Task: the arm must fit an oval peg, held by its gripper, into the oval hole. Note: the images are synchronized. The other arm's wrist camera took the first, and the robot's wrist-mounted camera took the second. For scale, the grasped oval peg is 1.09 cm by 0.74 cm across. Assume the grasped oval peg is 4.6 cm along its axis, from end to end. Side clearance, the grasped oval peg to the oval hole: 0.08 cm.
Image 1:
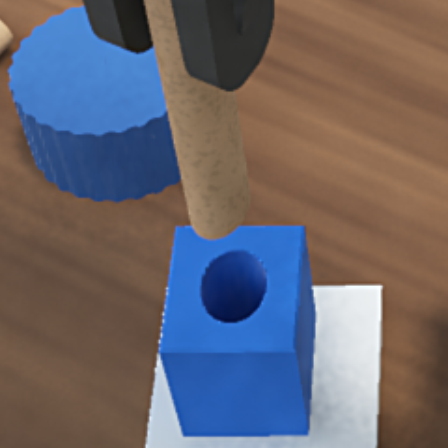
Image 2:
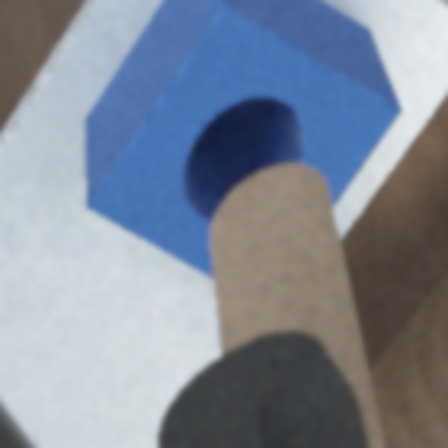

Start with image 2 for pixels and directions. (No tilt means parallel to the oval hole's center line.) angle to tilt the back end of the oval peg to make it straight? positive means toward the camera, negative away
+4°

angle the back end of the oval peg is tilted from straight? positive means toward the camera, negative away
-4°

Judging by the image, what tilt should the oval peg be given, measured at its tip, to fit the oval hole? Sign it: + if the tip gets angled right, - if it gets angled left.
-2°

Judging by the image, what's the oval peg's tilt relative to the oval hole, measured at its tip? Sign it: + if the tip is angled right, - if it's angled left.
2°

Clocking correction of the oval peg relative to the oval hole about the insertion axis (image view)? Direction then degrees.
CCW 13 deg

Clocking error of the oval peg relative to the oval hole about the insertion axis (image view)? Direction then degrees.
CW 13 deg

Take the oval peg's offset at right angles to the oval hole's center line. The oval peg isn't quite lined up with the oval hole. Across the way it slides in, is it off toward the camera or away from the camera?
toward

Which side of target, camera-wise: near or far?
Near.

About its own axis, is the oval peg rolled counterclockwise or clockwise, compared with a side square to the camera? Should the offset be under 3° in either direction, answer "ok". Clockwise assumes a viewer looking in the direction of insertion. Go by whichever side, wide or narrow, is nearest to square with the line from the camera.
counterclockwise

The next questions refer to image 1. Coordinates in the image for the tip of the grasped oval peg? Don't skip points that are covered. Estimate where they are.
[220, 205]

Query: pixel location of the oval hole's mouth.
[233, 285]

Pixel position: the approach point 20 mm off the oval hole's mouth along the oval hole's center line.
[214, 188]

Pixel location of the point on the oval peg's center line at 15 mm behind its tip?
[207, 131]

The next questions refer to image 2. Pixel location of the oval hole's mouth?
[243, 161]

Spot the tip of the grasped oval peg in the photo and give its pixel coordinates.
[269, 217]

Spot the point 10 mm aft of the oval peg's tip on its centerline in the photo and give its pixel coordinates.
[279, 280]

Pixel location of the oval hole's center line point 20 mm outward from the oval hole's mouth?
[263, 261]

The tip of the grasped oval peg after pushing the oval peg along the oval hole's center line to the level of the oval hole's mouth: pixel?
[254, 146]

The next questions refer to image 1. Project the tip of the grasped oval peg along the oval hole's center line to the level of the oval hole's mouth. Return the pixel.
[234, 275]

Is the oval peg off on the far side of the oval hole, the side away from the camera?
Yes

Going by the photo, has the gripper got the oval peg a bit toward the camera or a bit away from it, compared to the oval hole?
A bit away from the camera, 1.6 mm.

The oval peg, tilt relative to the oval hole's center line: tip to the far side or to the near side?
far side
